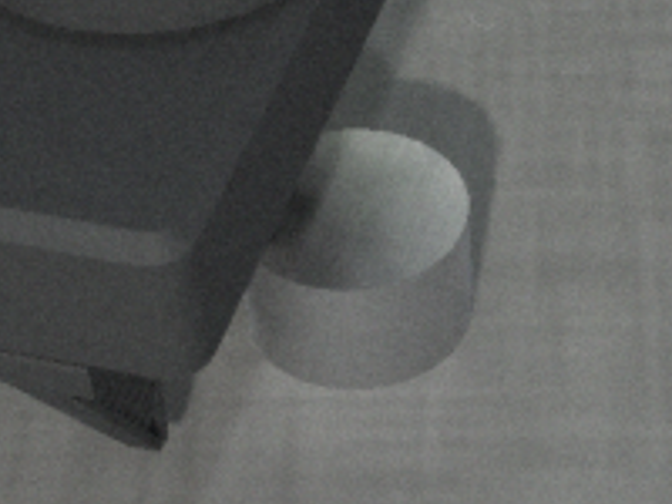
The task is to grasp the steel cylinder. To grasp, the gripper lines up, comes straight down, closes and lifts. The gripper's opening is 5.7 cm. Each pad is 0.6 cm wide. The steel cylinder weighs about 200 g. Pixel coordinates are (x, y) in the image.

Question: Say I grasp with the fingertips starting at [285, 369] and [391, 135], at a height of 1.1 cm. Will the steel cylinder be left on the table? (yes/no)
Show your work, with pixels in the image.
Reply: Way in: clear.
The fingers overlap it by 1.1 cm from their tips.
Width at the pads: 3.7 cm
Once gripped, the pads press on it head-on.
Weight: about 200 g
Center of mass: [355, 258], 0.3 cm horizontally from the middle of where it's gripped
The pads can hold that.
Answer: no
